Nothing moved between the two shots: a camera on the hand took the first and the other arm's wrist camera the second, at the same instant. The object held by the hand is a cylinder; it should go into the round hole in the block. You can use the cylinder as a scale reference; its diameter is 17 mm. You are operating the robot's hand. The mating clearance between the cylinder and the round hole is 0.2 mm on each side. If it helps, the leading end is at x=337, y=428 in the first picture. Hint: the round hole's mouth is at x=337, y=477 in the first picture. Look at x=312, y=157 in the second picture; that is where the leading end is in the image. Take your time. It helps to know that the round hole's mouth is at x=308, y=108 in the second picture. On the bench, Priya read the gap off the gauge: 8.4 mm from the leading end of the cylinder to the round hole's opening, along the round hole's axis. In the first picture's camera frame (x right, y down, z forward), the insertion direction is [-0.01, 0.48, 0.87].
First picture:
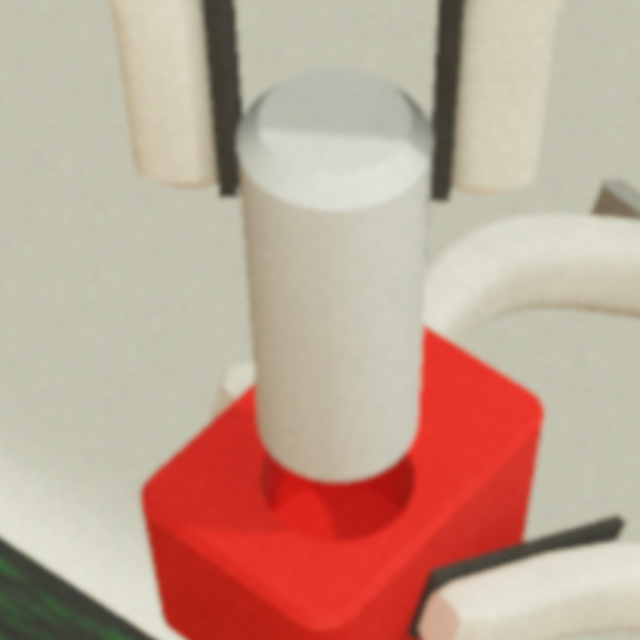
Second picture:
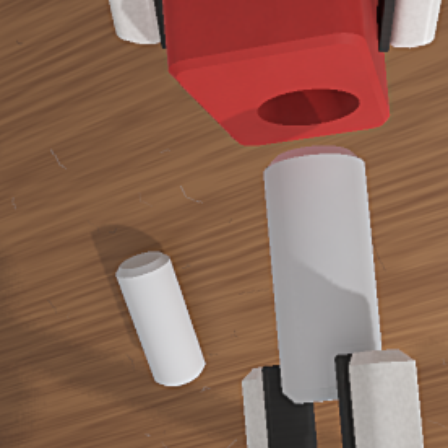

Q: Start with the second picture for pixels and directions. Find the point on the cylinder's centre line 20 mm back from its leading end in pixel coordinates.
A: x=323, y=275
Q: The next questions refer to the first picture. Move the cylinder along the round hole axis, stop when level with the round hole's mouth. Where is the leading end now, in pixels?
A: x=337, y=477
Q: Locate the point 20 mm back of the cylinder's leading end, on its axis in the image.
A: x=336, y=294
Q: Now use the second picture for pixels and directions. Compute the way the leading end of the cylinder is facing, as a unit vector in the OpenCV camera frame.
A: [-0.09, -0.99, 0.05]
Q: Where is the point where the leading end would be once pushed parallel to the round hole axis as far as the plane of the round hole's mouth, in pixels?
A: x=308, y=108
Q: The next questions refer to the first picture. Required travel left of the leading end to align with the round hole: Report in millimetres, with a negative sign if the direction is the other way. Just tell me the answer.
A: 0.0
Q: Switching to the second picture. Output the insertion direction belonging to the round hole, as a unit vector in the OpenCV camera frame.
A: [-0.09, -0.99, 0.05]
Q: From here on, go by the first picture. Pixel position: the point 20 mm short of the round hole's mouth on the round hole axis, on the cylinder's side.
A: x=336, y=354
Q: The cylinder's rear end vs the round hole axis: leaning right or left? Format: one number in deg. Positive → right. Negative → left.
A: 0
